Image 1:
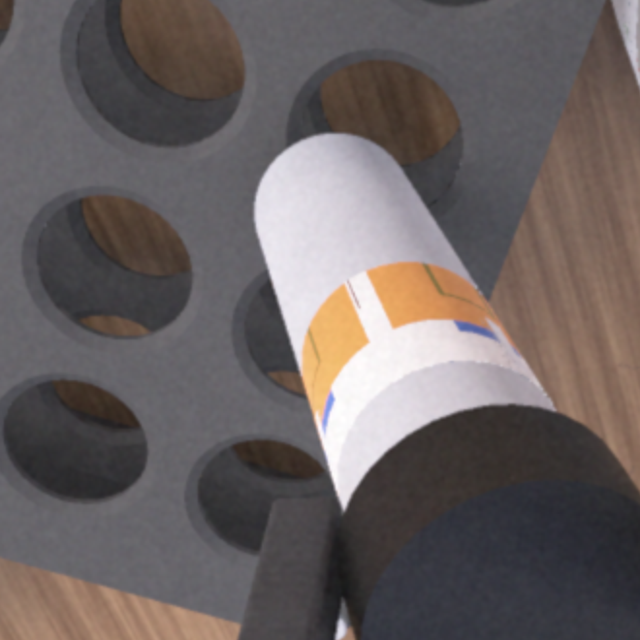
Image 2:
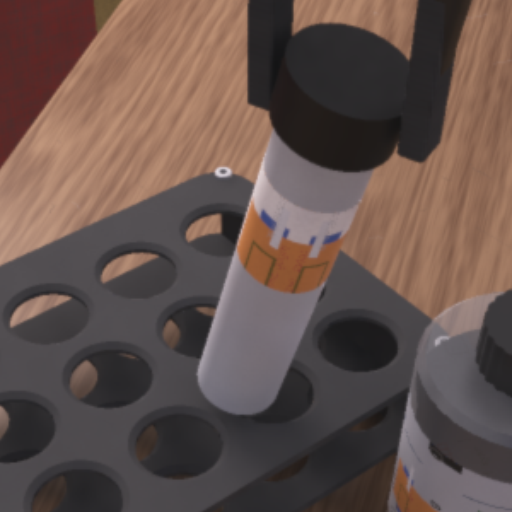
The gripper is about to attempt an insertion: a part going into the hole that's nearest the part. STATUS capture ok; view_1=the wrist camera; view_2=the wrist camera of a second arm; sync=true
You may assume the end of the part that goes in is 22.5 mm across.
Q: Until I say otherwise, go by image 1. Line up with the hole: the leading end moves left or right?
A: right

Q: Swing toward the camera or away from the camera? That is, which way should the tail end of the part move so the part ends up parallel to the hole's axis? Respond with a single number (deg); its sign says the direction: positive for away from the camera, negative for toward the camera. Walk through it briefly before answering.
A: Leading end at [333, 209]
50 mm back along its center line: [403, 359]
If it were straight, that would be at [286, 366]
The difference has a component of 31.7 px toward the camera
At about 8.06 px/mm, that's 31.7 / 8.06 = 3.9 mm
Its tail end leans asin(3.9 / 50) = 4° that way, so its leading end points away from the camera
=> 4

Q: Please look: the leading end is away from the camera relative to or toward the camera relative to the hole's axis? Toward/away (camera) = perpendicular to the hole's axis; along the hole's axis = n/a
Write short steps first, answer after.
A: Image 1: leading end at [333, 209], hole at [381, 145]
Image 2: leading end at [237, 382], hole at [272, 389]
Let g be the gap along the axis, d the offset away from image 1's camera, and s the offset to the right in image 1
s ≈ -4.1 mm
In image 1 it looks 10.3 mm out along the axis: 0.31 g + 0.95 d + 0.03 s = 10.3
In image 2 it looks 1.3 mm out along the axis: 0.71 g - 0.48 d - 0.52 s = 1.3
Solving: g = 5.1 mm, d = 9.3 mm
=> away

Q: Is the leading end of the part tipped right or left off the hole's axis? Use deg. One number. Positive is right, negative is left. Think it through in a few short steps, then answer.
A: Leading end at [333, 209]
50 mm back along its center line: [403, 359]
If it were straight, that would be at [286, 366]
The difference has a component of 111.0 px right
At about 9.1 px/mm, that's 111.0 / 9.1 = 12.2 mm
Its tail end leans asin(12.2 / 50) = 14° that way, so its leading end points left
=> -14
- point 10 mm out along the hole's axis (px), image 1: [375, 167]
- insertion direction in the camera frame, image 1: [0.00, -0.52, 0.86]
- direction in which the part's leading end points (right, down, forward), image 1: [-0.25, -0.50, 0.83]
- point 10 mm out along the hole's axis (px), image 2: [273, 362]
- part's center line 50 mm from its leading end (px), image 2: [285, 253]
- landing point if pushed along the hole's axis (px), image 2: [237, 396]
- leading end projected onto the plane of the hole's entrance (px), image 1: [337, 197]

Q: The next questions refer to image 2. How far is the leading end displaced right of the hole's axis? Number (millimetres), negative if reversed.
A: -9.7

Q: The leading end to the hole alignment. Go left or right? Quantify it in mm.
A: right, 9.7 mm

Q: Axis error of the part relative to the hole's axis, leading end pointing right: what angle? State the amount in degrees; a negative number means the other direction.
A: -13

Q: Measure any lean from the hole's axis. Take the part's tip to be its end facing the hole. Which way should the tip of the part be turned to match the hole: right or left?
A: Right
